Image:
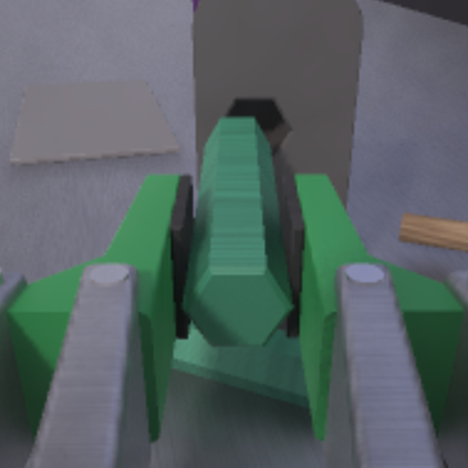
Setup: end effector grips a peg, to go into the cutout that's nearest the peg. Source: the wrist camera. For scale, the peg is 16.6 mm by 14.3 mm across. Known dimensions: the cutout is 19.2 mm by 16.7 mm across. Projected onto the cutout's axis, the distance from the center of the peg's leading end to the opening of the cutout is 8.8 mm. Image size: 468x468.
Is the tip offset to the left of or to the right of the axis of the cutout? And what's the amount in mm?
5 mm left

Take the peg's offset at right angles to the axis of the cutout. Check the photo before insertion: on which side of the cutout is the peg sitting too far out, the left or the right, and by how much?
The left, 5 mm
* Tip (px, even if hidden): x=237, y=143
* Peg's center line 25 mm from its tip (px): x=237, y=179
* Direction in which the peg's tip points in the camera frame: [-0.02, -0.47, 0.88]
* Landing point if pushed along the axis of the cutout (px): x=237, y=132
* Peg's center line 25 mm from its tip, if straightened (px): x=237, y=179
